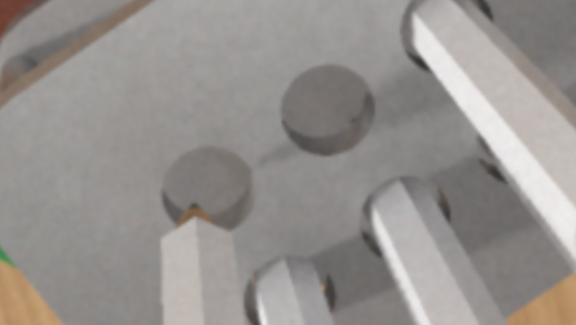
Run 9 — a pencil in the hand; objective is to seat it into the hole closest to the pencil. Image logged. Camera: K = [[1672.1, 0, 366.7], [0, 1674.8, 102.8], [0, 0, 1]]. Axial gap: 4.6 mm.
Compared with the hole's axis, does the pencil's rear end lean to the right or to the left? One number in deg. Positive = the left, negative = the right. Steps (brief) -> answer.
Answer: Leading end at (194, 206)
20 mm back along its center line: (200, 279)
If it were straight, that would be at (206, 279)
The difference has a component of 6.2 px to the left
At about 11.07 px/mm, that's 6.2 / 11.07 = 0.6 mm
Its rear end leans asin(0.6 / 20) = 2° that way, so its leading end points to the right
Answer: 2
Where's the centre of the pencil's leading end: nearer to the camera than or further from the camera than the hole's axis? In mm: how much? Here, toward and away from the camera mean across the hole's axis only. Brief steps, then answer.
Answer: Leading end at (194, 206), hole at (209, 191)
Gap along the axis ≈ 4.6 mm
Pushed straight in, it lands at (191, 192)
Its miss has a component of 2.9 px nearer to the camera
Scale that way ≈ 9.02 px/mm
Offset = 2.9 / 9.02 = 0.3 mm
Answer: 0.3 mm nearer
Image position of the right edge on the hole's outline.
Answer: (255, 183)
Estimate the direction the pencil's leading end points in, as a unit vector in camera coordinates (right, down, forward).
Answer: [-0.13, -0.27, 0.95]
